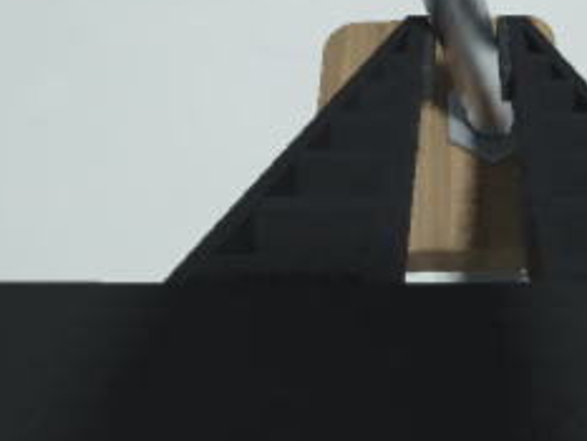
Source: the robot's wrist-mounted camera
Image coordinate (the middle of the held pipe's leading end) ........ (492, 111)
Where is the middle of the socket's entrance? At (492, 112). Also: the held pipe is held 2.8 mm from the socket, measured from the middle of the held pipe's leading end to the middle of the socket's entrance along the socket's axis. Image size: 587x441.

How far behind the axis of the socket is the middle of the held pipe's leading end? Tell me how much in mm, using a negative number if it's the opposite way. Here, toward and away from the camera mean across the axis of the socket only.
-1.0
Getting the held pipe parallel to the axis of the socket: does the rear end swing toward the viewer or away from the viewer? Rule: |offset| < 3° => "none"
toward
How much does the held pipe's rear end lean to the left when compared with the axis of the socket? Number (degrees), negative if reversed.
5
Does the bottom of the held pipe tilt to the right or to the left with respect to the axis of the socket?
right
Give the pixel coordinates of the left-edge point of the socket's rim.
(467, 116)
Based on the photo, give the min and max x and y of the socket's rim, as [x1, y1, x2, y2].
[467, 89, 517, 136]
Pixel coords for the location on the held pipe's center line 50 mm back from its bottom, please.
(456, 7)
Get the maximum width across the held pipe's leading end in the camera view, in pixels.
49 px
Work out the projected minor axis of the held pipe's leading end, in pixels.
44 px
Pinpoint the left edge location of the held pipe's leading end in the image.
(467, 116)
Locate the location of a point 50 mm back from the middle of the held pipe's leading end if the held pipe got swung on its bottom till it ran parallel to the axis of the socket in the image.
(479, 19)
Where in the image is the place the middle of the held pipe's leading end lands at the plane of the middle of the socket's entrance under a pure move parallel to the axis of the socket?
(492, 116)
